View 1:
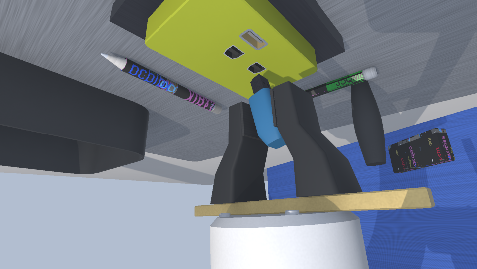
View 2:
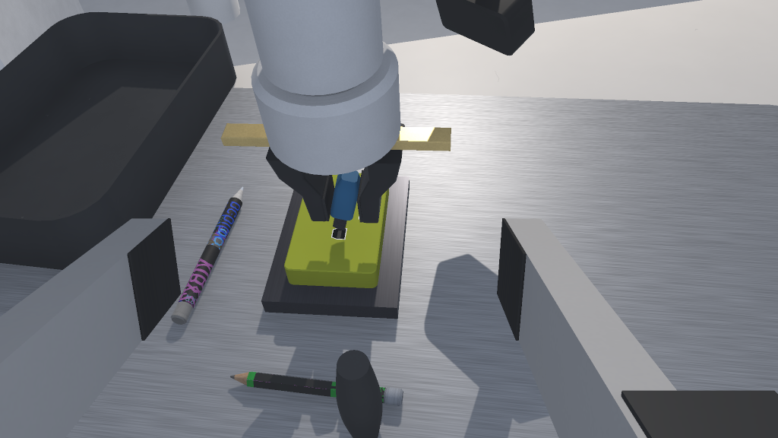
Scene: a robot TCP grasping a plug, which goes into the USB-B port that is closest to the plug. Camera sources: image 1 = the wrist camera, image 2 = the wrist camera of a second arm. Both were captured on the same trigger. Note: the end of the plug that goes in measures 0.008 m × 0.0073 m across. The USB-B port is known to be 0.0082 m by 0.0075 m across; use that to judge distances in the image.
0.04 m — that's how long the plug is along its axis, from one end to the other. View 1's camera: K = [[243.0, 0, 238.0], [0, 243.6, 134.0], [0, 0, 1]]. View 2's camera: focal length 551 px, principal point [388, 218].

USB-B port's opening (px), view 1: [256, 68]
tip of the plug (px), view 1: [258, 80]
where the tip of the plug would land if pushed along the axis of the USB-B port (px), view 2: [341, 233]
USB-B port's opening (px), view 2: [339, 233]
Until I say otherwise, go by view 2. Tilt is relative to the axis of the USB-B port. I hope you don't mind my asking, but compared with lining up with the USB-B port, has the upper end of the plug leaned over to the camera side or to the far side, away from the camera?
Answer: Camera side
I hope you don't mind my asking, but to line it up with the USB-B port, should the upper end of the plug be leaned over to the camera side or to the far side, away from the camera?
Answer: Far side
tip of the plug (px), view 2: [339, 224]
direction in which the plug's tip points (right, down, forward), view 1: [-0.20, -0.86, 0.48]
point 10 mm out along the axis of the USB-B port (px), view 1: [256, 83]
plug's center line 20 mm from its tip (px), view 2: [344, 201]
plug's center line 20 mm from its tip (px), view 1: [267, 109]
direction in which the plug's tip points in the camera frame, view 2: [-0.20, 0.65, 0.73]
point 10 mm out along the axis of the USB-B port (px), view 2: [337, 222]
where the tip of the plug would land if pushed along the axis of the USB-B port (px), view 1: [257, 67]
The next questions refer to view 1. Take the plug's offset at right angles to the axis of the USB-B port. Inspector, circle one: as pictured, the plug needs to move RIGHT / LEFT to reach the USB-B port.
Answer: Left
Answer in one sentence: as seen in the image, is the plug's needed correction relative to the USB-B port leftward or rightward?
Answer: Its needed correction is leftward.
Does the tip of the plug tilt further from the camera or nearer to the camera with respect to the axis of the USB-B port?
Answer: further
